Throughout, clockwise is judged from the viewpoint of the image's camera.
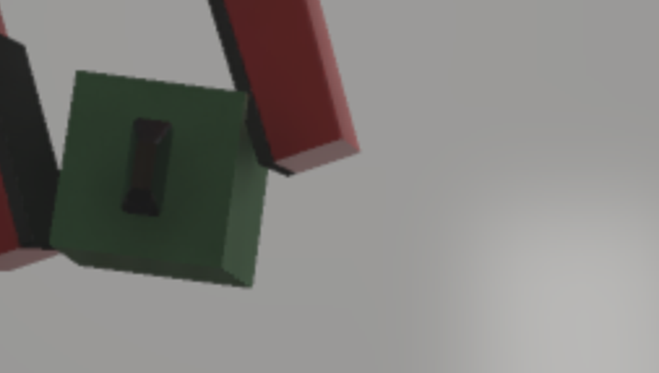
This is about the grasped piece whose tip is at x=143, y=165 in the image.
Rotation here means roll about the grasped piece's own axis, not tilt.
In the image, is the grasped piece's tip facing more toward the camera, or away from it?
Toward

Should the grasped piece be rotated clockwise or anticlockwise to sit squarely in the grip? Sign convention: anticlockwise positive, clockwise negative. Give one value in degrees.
26
